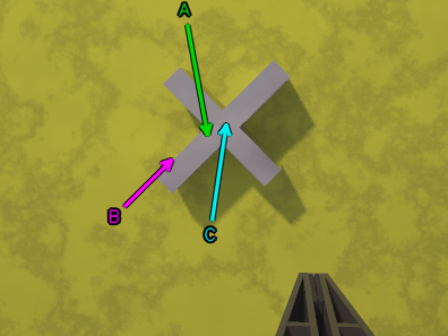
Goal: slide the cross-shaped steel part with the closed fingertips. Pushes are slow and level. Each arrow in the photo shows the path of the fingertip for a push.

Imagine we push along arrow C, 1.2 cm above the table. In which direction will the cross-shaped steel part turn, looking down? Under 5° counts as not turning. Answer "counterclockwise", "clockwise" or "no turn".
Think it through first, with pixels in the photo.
The push goes from [212, 219] to [226, 125].
In the photo, it goes mostly up.
The center of mass is at [225, 125].
The push's line passes through the center of mass.
Pushing up, through the center of mass, slides it with almost no turn.
Answer: no turn
